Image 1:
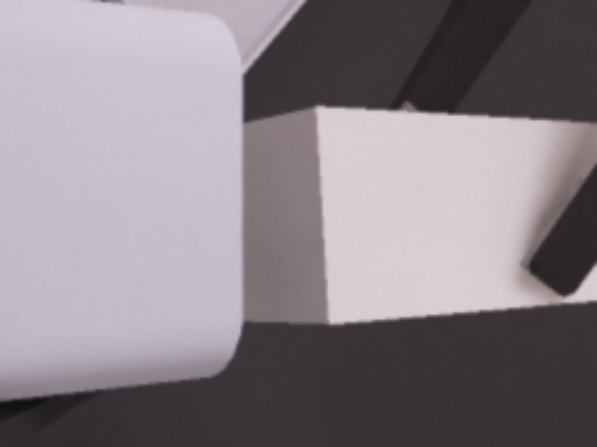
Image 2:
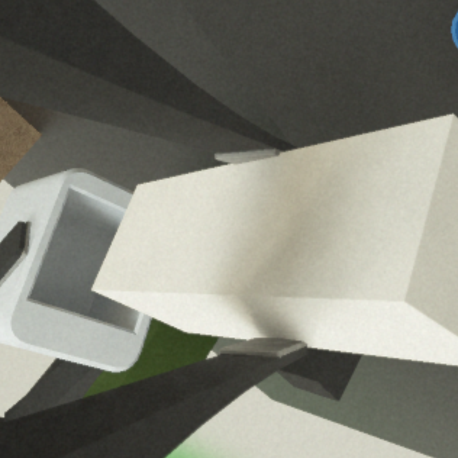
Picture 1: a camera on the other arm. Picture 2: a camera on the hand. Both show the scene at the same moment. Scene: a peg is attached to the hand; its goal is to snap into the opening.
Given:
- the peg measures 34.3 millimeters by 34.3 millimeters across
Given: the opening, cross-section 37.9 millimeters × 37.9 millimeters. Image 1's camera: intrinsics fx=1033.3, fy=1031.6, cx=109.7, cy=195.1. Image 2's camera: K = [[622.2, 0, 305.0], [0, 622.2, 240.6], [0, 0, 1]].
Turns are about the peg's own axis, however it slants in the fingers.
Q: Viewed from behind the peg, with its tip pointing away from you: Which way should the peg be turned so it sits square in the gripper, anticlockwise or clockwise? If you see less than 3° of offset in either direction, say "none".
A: anticlockwise

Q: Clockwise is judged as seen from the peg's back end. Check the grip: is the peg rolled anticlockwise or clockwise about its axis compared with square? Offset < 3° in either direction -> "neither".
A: clockwise

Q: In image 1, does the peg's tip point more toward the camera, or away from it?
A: toward

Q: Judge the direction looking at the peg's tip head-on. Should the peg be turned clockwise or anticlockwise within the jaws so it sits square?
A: clockwise

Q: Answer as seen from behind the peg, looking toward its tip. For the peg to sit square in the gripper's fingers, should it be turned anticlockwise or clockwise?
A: anticlockwise

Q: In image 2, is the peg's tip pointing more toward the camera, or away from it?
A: away
